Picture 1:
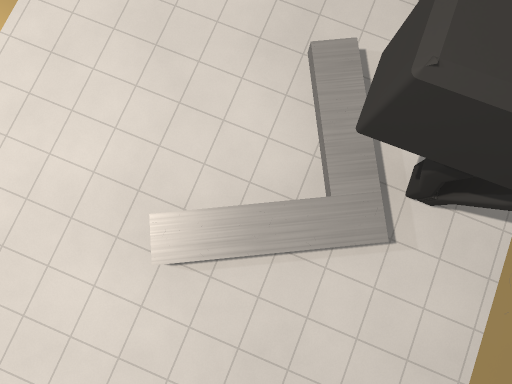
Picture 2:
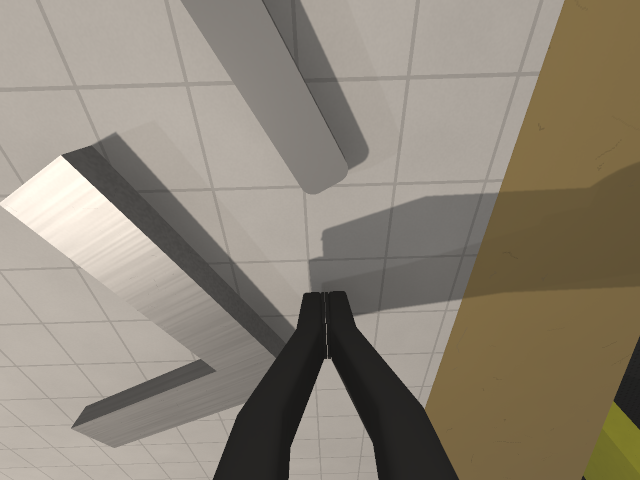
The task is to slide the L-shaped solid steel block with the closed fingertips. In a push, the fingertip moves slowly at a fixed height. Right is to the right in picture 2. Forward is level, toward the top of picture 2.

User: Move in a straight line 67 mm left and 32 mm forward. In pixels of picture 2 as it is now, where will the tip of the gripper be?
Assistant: [143, 250]

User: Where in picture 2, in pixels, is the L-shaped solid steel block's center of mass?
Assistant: [177, 356]

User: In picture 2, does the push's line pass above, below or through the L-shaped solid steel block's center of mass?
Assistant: Above it

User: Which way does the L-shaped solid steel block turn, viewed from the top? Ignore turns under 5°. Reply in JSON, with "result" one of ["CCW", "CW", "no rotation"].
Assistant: {"result": "CCW"}

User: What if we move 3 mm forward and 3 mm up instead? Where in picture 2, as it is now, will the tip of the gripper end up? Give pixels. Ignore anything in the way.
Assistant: [325, 310]

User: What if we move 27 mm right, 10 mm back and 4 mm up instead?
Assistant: [386, 331]

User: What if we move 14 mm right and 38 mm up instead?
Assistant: [374, 400]

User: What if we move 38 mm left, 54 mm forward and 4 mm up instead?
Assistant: [207, 199]
